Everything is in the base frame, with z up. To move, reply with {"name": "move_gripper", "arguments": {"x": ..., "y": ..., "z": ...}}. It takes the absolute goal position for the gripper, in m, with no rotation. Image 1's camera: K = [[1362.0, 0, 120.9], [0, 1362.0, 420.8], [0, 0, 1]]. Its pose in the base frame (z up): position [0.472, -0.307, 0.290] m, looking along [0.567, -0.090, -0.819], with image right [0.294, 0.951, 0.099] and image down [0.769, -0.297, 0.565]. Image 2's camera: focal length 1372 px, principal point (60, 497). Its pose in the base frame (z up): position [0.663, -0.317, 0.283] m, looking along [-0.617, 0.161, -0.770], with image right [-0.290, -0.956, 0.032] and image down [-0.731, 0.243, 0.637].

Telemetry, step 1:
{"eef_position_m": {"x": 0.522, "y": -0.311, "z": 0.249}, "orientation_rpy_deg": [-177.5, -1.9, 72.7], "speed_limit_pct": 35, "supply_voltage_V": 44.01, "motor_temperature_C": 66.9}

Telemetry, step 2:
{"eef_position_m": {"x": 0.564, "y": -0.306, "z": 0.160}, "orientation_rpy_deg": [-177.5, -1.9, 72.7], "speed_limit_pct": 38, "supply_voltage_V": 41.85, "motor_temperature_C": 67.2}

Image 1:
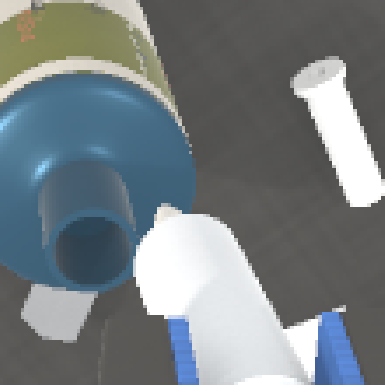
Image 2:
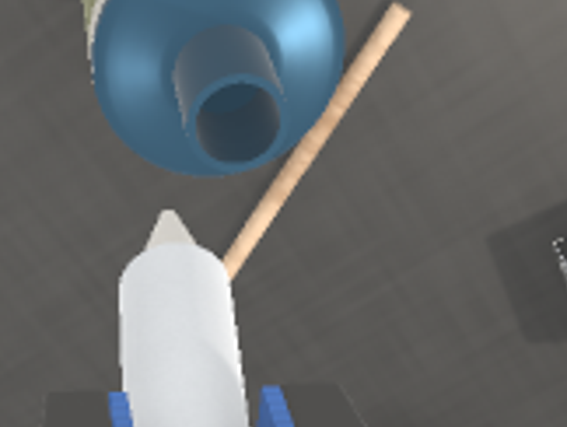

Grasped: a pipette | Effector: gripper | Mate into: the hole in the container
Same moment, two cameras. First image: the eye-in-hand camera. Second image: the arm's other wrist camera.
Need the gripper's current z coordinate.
0.160
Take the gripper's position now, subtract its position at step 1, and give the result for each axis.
{"x": 0.042, "y": 0.005, "z": -0.089}
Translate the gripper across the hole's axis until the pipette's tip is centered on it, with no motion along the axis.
{"name": "move_gripper", "arguments": {"x": 0.571, "y": -0.319, "z": 0.160}}
